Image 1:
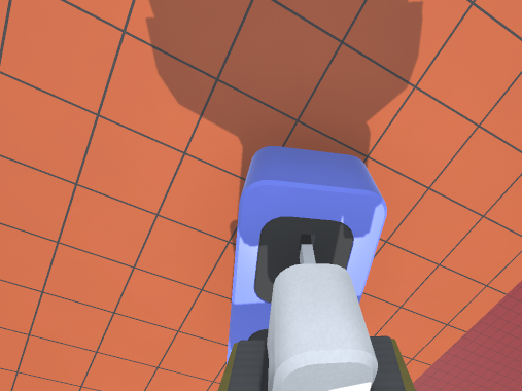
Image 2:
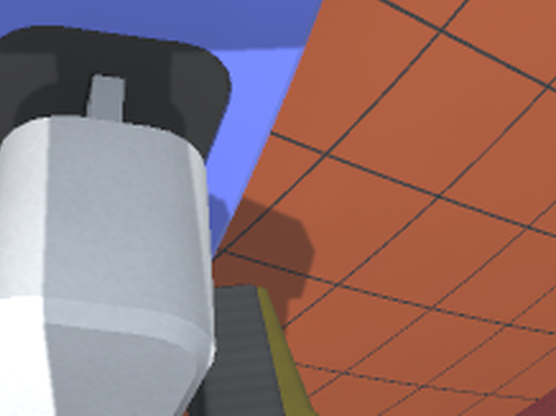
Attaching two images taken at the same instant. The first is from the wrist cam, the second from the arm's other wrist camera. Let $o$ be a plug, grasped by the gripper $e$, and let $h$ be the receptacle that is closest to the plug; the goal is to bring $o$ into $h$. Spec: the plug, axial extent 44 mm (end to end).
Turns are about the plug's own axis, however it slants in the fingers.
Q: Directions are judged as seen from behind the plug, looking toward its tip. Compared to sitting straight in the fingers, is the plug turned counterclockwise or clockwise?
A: Clockwise

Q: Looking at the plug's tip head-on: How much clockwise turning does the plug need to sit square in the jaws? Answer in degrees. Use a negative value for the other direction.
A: 9

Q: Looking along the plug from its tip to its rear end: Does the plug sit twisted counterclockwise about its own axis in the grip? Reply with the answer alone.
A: Yes

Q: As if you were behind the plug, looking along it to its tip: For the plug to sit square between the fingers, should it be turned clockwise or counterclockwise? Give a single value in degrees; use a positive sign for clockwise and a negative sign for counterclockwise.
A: -9
